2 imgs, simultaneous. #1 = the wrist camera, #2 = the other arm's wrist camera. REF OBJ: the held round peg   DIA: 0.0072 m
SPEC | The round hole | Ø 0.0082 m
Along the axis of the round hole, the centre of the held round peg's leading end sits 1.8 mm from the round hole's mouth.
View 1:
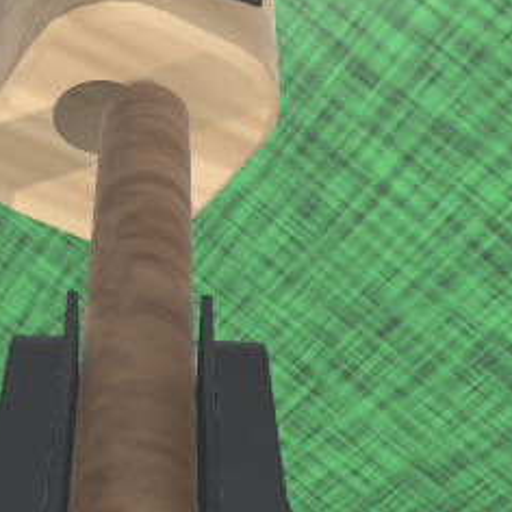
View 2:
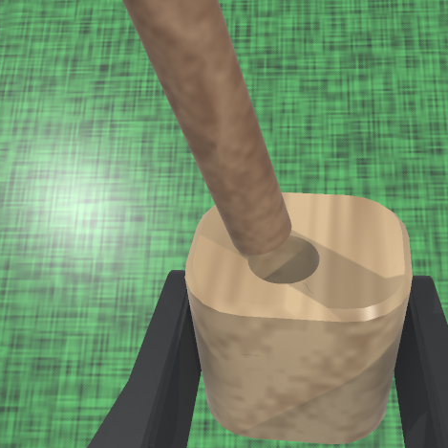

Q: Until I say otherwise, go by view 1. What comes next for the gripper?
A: Swing the held round peg's rear end 14 degrees further from the camera, pivoting on its tip. Move the held round peg 3.5 mm to the left and 1.2 mm further from the camera. Then slide it straight in.
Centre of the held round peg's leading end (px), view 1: (145, 123)
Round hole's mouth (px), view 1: (102, 118)
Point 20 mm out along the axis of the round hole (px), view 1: (91, 306)
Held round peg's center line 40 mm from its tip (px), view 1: (134, 460)
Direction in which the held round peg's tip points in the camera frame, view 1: [0.04, -0.62, 0.79]
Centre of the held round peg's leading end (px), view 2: (261, 231)
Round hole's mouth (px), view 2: (283, 258)
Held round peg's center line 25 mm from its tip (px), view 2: (182, 29)
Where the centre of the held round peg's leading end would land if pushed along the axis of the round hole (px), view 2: (262, 242)
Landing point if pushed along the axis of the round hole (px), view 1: (145, 108)

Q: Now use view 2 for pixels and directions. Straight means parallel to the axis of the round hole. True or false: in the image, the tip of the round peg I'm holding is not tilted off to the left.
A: True

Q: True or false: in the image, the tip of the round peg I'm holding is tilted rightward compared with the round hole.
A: True

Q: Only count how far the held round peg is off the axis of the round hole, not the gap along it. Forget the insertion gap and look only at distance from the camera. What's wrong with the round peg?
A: Too far from the camera.
